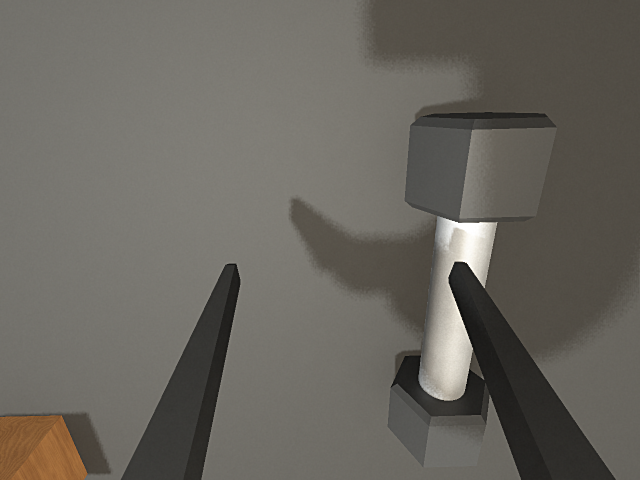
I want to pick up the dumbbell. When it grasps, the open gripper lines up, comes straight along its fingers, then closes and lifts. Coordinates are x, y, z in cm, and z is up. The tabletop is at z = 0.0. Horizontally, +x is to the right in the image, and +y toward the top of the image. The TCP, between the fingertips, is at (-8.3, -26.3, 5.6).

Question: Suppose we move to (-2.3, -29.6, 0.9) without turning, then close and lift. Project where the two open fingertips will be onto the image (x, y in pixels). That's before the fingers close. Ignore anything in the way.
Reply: (379, 283) and (522, 281)

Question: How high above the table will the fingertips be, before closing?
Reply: 0.9 cm

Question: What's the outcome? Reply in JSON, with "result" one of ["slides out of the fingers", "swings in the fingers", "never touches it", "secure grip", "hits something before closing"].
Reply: {"result": "secure grip"}
